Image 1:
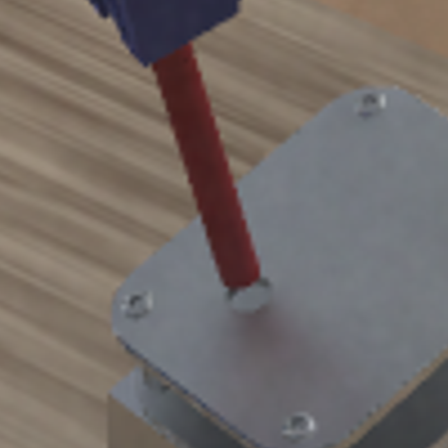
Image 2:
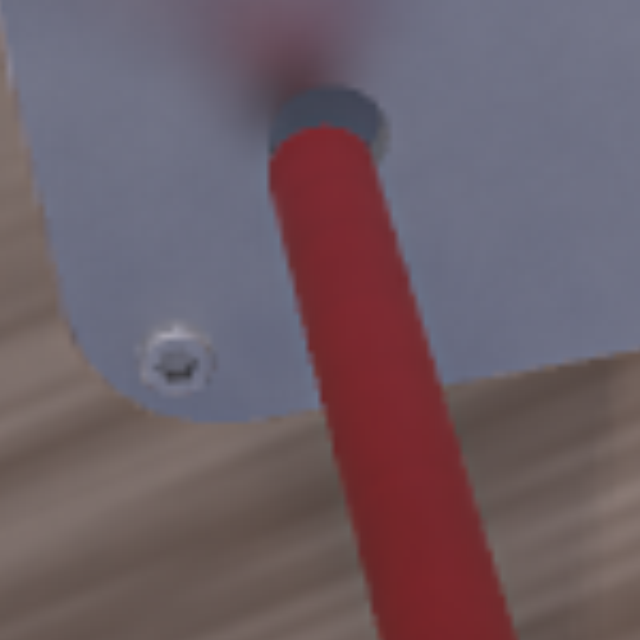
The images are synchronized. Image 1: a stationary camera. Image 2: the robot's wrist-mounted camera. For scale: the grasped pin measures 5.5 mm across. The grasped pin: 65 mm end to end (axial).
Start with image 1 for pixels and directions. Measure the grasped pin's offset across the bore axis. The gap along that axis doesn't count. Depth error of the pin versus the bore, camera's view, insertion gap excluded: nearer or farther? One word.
farther
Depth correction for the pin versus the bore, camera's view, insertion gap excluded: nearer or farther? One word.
nearer
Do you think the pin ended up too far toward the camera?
No
